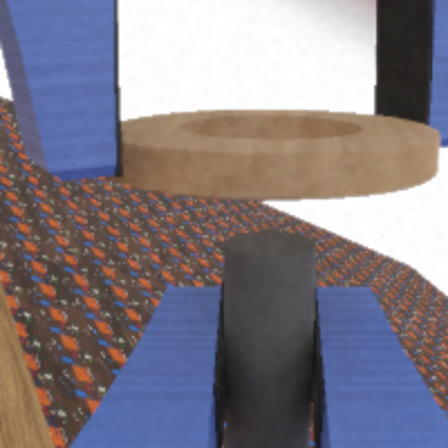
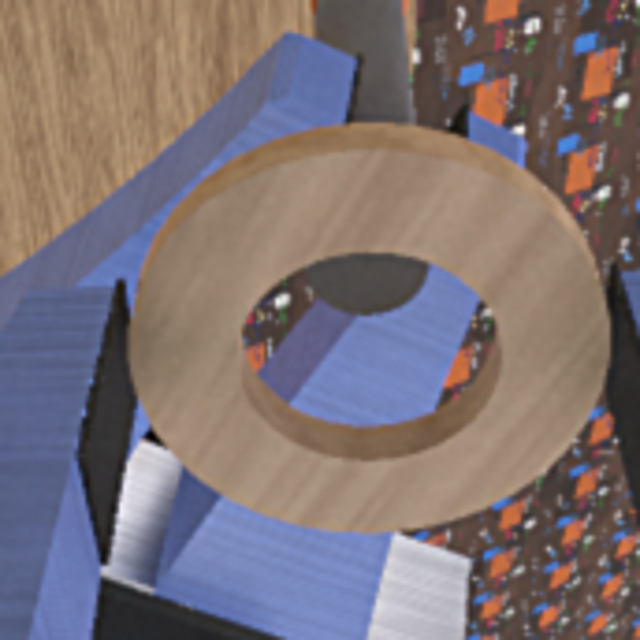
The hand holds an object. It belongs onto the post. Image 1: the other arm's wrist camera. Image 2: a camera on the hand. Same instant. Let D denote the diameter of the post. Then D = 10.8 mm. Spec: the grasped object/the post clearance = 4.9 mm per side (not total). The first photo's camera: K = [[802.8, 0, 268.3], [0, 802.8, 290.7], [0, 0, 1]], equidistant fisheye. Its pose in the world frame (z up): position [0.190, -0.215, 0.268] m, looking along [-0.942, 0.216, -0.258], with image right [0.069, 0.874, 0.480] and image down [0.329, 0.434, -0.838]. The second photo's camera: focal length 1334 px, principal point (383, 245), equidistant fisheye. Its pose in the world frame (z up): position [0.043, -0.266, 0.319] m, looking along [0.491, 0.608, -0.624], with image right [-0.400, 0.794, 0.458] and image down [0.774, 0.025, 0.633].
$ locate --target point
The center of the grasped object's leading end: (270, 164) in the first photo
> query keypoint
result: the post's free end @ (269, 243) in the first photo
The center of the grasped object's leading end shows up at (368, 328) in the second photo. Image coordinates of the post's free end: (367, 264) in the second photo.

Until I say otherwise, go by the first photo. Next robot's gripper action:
It's lined up and straight, so slide it straight on.
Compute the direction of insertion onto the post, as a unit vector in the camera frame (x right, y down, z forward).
[-0.01, 0.94, 0.33]
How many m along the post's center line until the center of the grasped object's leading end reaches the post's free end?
0.009 m
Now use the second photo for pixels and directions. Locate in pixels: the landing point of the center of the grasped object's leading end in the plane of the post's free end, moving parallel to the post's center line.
(367, 264)
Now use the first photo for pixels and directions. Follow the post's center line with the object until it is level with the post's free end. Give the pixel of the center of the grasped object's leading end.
(269, 243)
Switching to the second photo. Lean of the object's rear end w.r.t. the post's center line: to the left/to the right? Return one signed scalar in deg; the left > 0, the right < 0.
0
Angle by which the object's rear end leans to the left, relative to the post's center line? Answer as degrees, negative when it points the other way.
0
